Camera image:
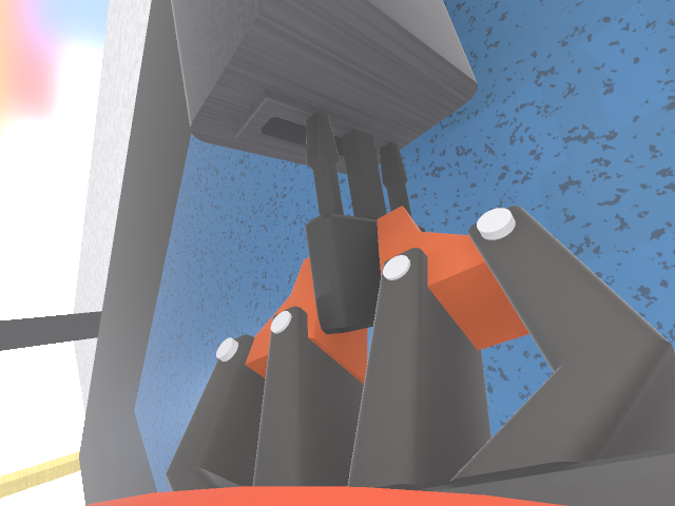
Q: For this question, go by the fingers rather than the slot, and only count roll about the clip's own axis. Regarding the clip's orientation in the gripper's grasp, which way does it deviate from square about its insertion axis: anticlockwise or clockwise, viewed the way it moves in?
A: Anticlockwise
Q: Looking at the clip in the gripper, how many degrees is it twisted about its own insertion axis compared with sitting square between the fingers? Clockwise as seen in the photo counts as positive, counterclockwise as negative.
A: -15°
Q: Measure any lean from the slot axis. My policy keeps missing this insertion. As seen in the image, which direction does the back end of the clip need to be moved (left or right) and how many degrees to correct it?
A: Right, 6 degrees
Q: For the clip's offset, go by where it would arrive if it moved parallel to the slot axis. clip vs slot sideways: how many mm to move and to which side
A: 7.6 mm, left
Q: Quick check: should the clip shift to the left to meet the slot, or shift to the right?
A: It should shift to the left.
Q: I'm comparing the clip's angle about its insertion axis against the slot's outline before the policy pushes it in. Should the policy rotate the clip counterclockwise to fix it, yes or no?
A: Yes.
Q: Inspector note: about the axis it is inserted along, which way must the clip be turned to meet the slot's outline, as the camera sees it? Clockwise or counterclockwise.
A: counterclockwise
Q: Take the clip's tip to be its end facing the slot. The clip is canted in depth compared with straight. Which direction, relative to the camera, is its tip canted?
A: Toward the camera
